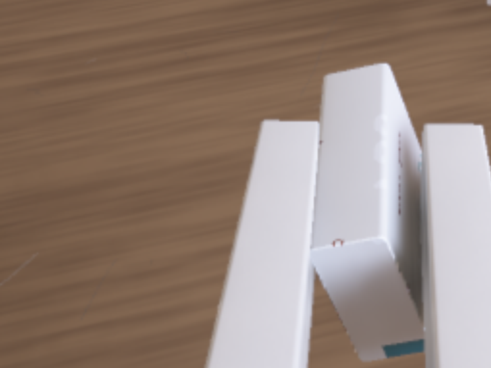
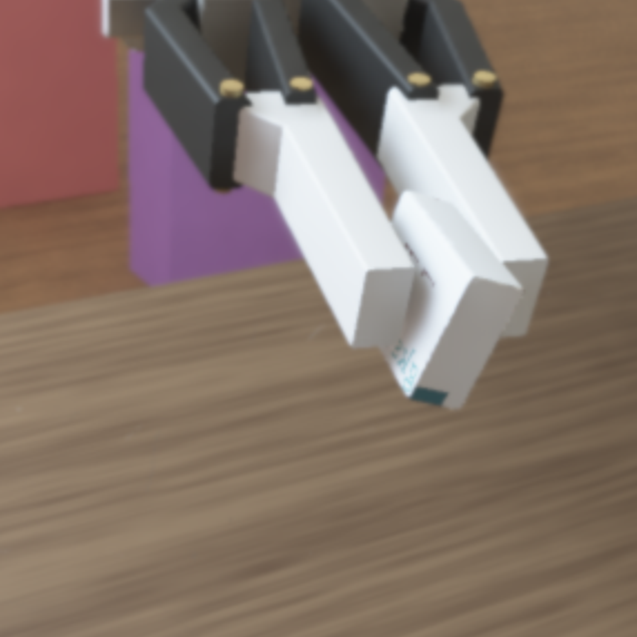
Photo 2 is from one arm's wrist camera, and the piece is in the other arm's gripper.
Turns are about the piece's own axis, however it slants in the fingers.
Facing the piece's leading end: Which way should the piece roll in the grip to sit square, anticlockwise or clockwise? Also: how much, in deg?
17° anticlockwise
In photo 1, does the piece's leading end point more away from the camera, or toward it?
Away
